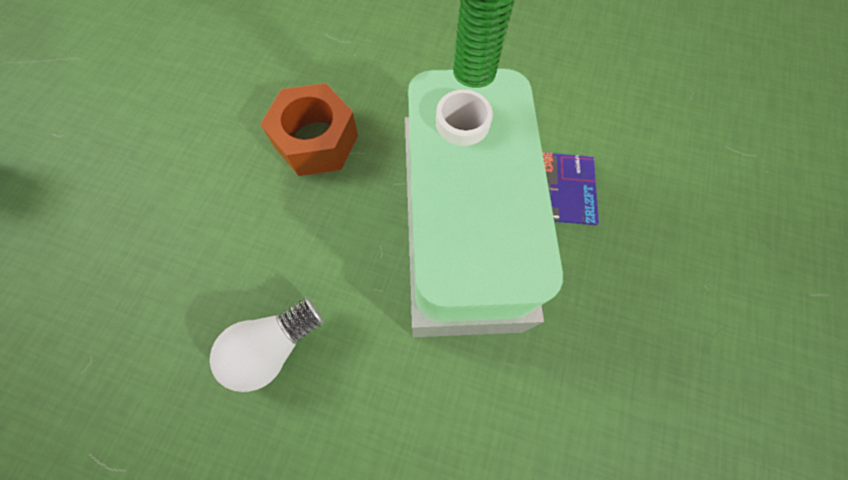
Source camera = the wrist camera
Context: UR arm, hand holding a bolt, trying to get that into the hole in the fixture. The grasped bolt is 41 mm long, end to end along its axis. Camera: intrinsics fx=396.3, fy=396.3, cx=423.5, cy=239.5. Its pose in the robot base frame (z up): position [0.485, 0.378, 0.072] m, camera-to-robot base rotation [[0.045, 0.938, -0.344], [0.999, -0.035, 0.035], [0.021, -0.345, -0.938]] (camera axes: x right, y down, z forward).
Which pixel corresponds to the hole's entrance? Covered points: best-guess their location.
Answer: [464, 111]
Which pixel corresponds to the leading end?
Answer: [474, 73]
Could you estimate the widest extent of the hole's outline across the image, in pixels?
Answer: 46
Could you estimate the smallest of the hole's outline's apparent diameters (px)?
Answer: 38
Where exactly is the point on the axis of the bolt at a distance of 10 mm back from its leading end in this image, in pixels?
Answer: [480, 39]
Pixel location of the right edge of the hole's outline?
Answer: [487, 115]
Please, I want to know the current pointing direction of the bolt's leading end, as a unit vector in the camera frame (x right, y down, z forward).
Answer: [-0.03, 0.44, 0.90]
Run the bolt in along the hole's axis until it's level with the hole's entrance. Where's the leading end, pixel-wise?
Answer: [469, 99]
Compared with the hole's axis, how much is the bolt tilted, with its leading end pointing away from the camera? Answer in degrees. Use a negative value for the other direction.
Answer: -6
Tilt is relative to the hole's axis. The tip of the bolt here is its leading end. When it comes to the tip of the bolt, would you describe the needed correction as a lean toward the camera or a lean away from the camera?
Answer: Away
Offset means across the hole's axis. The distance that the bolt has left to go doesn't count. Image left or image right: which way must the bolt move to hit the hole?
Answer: Image left
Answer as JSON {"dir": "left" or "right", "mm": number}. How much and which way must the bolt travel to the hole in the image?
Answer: {"dir": "left", "mm": 1}
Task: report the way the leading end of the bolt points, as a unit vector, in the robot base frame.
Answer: [0.10, -0.01, -0.99]
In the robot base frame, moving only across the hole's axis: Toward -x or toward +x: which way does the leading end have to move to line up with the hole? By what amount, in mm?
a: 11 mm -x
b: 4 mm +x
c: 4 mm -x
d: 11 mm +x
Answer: b
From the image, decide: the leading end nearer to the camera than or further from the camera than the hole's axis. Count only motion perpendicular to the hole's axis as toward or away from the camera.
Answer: Further
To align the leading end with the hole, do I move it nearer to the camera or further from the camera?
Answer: Nearer
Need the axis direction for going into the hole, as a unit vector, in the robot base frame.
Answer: [0.00, 0.00, -1.00]
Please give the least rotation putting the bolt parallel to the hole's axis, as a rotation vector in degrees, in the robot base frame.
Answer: [1, 6, 0]
